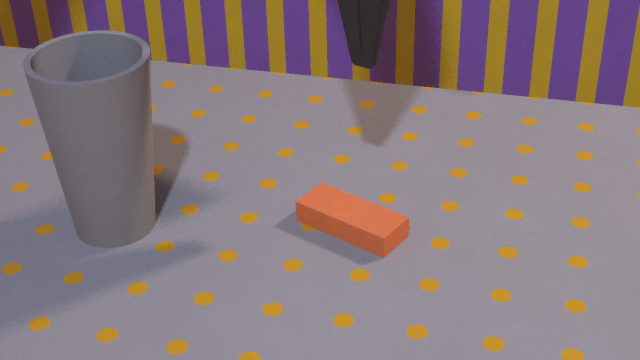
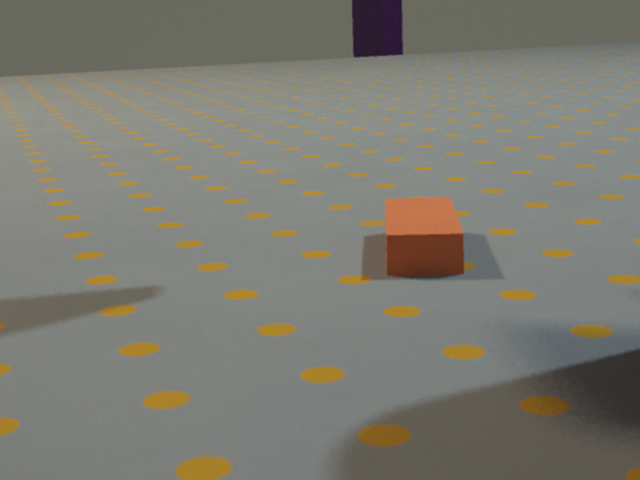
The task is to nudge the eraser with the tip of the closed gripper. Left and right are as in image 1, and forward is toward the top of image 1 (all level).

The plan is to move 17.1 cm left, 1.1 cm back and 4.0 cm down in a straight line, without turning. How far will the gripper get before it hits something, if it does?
About 9.6 cm
